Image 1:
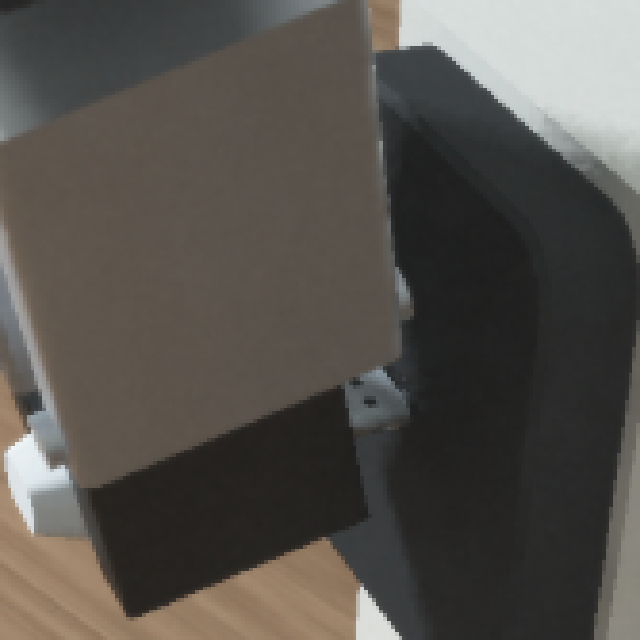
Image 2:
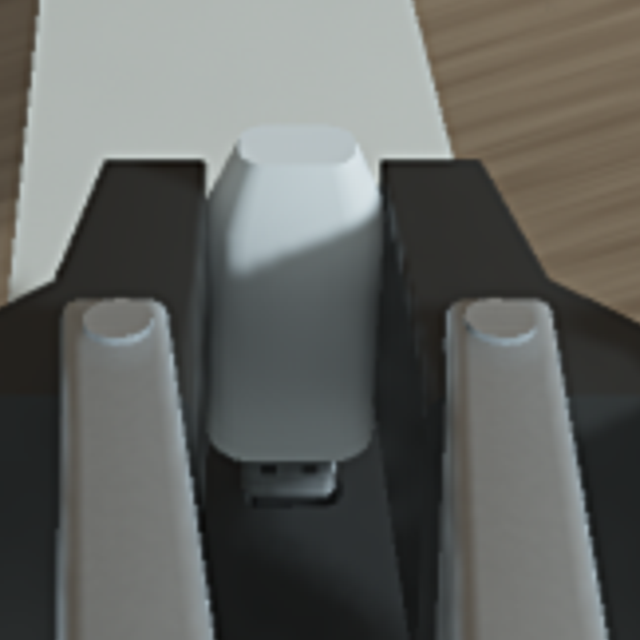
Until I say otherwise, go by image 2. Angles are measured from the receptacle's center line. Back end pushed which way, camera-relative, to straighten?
Toward the camera.
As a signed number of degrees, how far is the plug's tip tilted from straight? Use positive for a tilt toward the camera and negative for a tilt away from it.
+6°
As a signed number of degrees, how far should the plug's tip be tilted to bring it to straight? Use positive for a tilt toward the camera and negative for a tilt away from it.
-6°
